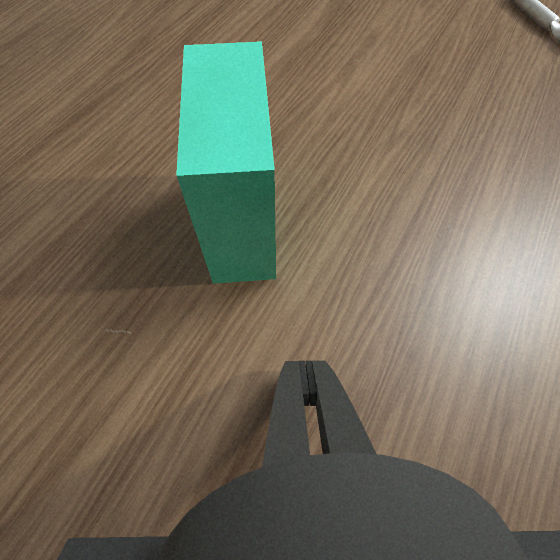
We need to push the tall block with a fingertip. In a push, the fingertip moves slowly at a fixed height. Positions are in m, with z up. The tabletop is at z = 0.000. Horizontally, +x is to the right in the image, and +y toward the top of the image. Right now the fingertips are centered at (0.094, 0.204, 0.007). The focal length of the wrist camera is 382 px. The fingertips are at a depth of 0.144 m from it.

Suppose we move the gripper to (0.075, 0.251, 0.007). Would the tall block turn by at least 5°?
No.

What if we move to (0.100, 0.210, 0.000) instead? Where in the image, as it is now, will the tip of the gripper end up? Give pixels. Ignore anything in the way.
(319, 358)

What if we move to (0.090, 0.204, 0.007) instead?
(293, 366)
